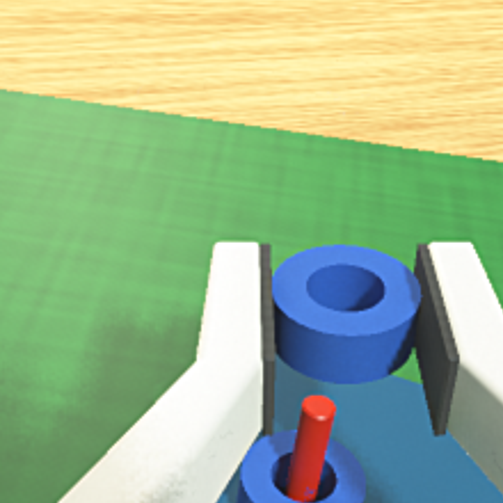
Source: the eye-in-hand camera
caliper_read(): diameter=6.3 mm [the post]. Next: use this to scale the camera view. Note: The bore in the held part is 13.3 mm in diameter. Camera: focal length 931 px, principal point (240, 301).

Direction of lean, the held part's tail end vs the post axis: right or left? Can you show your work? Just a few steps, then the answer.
Lower end at (341, 336)
10 mm back along its center line: (345, 290)
If it were straight, that would be at (351, 291)
The difference has a component of 6.1 px left
At about 6.0 px/mm, that's 6.1 / 6.0 = 1.0 mm
Its tail end leans asin(1.0 / 10) = 6° that way, so its lower end points right
Answer: left
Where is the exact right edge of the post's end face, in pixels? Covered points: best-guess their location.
(333, 408)
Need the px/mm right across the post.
5.4
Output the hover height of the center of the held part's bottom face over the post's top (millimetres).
16.6
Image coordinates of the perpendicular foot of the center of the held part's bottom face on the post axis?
(334, 337)
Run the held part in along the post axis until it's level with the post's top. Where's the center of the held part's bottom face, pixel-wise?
(326, 404)
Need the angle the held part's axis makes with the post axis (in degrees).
6
